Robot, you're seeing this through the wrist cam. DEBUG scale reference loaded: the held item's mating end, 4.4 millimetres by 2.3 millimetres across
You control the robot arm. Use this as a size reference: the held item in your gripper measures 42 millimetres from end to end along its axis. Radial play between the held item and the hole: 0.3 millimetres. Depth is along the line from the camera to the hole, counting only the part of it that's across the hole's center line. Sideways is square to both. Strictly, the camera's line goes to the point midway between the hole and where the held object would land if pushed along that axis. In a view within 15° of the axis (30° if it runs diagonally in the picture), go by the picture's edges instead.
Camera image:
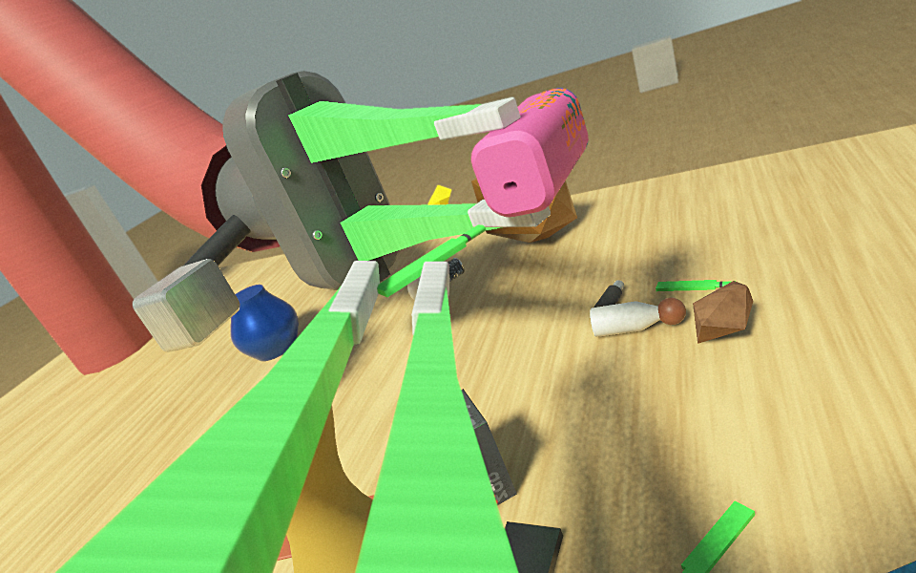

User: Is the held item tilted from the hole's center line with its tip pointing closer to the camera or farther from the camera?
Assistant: Closer

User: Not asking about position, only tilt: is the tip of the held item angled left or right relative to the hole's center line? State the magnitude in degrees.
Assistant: 16° right

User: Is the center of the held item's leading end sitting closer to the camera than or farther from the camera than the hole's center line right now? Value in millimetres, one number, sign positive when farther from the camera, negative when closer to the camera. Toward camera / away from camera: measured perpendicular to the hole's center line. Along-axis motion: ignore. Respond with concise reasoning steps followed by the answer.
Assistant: Tip at [481, 227], hole at [510, 186]
Gap along the axis ≈ 11.8 mm
Pushed straight in, it lands at [493, 212]
Its miss has a component of 31.1 px farther from the camera
Scale that way ≈ 2.53 px/mm
Offset = 31.1 / 2.53 = 12.3 mm
Answer: 12.3

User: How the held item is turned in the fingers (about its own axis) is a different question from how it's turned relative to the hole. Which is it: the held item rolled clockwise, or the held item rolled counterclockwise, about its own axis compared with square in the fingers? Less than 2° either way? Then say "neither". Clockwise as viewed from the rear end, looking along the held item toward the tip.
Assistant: Counterclockwise
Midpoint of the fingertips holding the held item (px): [401, 276]
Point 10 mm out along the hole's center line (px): [500, 198]
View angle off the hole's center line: 29°
